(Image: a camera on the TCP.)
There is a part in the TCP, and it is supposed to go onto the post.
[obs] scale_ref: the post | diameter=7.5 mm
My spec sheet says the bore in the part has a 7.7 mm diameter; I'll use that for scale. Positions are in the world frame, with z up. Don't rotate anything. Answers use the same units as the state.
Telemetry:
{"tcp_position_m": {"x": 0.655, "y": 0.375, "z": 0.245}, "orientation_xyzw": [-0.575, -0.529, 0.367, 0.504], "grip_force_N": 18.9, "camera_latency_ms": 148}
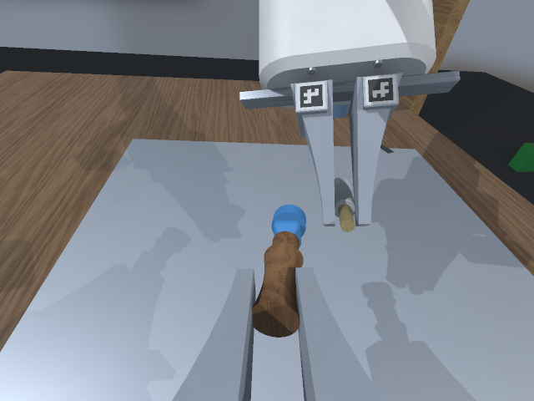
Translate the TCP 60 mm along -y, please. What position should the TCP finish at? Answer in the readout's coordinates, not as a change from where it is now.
{"x": 0.655, "y": 0.315, "z": 0.245}
